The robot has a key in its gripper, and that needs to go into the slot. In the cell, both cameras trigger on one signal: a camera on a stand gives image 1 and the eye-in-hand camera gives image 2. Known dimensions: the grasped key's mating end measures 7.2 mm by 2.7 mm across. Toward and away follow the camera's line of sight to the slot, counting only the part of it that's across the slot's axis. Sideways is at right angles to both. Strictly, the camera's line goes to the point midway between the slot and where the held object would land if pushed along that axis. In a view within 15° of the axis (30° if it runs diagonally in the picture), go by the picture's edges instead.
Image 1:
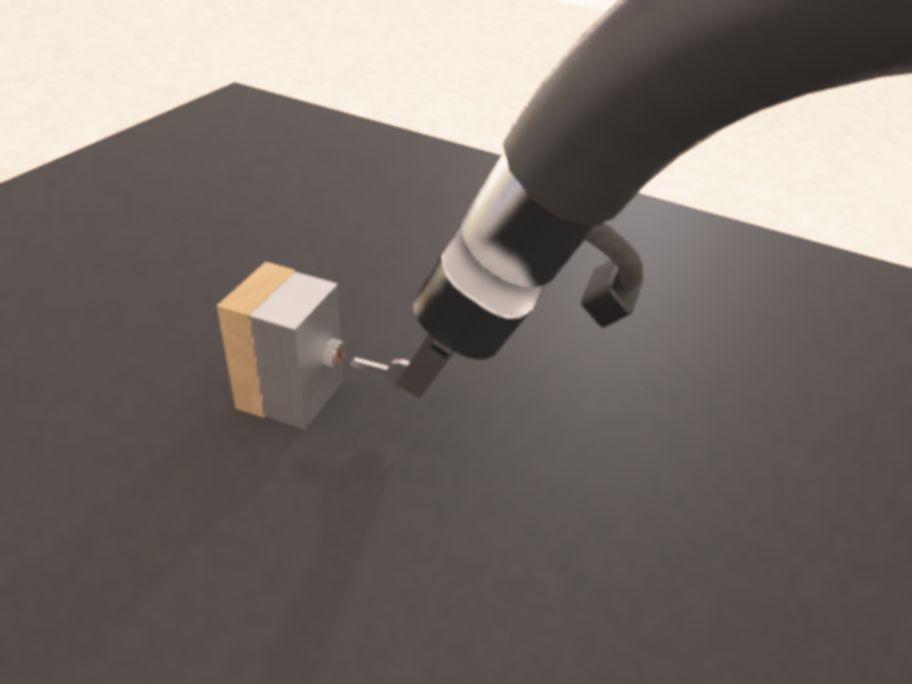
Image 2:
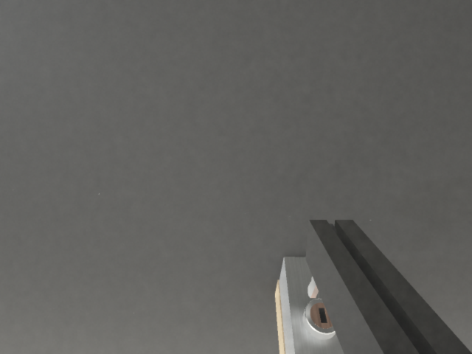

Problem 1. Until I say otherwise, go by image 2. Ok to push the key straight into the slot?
Not yet. Swing the key's tail end 2.1 degrees away from the camera, pivoting on its tip. Move the key 10 mm right and 5 mm towards the camera. Then slide it straight in.

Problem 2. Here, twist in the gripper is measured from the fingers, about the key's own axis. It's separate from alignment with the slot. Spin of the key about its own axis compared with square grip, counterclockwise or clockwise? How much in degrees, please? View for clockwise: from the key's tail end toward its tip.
0.0 degrees
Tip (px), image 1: (351, 362)
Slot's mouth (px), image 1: (339, 354)
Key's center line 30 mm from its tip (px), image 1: (391, 372)
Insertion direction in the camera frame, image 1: [-0.93, -0.27, 0.25]
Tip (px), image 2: (310, 293)
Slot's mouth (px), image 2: (322, 315)
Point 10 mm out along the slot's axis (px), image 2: (326, 306)
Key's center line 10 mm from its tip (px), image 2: (314, 285)
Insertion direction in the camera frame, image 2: [0.00, 0.75, 0.66]
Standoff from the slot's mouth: 6 mm
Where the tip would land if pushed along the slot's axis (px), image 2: (308, 298)
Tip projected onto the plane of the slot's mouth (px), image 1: (344, 359)

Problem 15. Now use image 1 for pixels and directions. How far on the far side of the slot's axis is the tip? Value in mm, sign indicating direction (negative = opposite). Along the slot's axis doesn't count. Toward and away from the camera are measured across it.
+10

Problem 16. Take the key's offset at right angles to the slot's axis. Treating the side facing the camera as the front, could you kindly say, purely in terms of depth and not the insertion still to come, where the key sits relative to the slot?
Behind it
